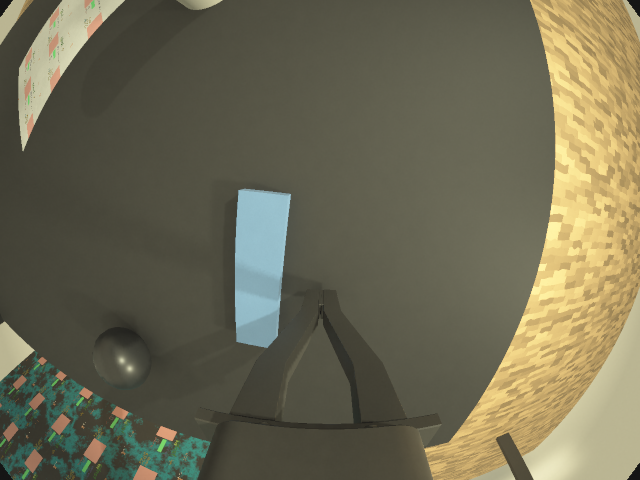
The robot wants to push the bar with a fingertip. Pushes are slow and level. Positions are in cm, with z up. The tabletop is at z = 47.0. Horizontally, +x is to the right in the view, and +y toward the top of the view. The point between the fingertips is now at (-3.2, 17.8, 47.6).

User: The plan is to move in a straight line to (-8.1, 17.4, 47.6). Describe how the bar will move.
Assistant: It slides, and turns clockwise by about 25° (seen from above).
